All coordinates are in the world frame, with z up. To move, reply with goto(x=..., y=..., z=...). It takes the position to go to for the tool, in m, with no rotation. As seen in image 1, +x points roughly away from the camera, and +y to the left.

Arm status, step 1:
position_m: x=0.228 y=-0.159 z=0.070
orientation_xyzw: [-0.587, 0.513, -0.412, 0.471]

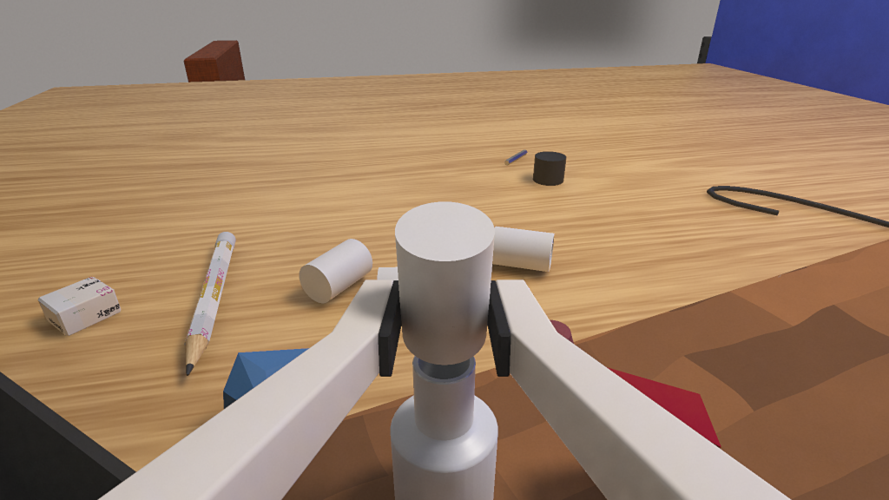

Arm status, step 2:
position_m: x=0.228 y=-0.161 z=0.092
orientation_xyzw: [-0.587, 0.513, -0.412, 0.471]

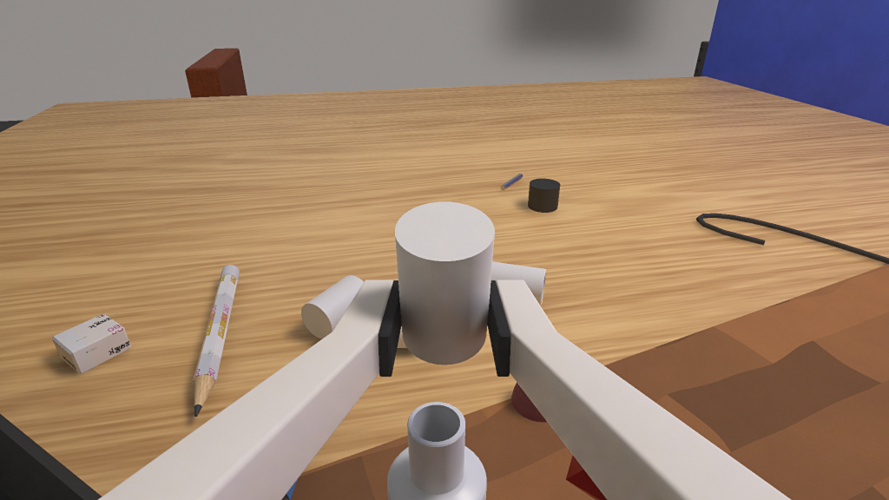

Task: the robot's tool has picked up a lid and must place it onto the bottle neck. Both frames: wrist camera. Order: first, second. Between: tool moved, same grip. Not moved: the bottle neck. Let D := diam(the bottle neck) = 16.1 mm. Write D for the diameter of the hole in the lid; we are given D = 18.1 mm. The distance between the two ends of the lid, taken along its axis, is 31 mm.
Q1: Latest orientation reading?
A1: [-0.587, 0.513, -0.412, 0.471]

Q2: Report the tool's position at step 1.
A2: x=0.228 y=-0.159 z=0.070

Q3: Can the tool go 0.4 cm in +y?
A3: goto(x=0.228, y=-0.157, z=0.092)
